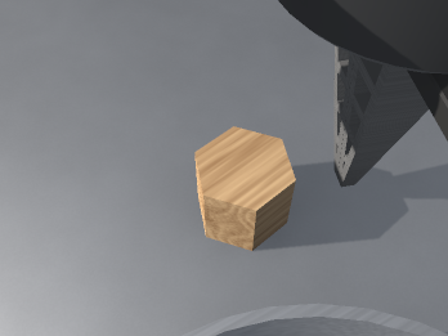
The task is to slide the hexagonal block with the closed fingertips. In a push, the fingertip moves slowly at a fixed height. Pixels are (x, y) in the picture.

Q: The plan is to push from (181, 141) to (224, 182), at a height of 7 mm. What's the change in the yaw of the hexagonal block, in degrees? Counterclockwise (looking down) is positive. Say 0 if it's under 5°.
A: 0
